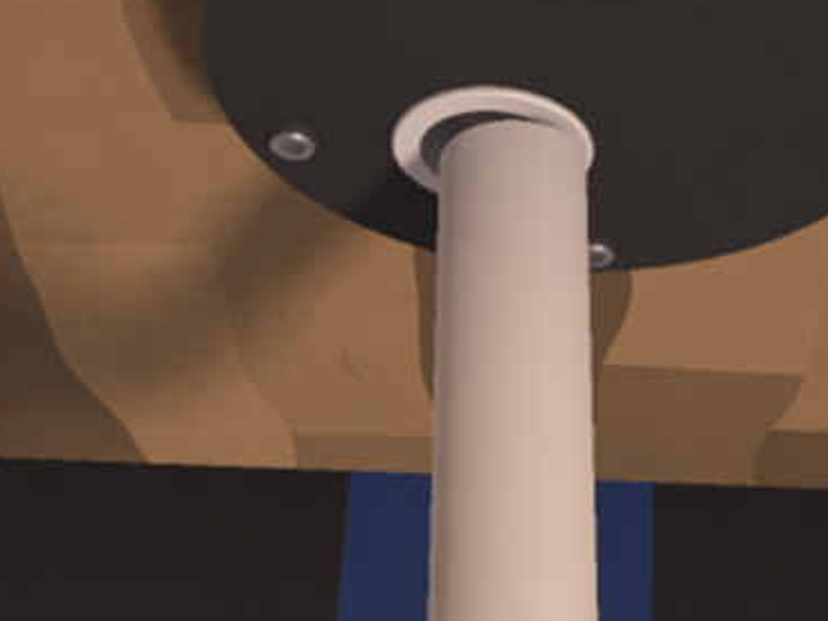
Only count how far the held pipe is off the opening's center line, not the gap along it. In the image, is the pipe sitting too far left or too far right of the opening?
Right

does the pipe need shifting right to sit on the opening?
no

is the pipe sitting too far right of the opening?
yes

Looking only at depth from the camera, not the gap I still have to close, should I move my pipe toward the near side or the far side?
Toward the far side.

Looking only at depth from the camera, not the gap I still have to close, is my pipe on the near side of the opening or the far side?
It's on the near side.

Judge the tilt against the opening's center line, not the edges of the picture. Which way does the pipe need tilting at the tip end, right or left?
Right

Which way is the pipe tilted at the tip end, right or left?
Left

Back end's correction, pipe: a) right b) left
b
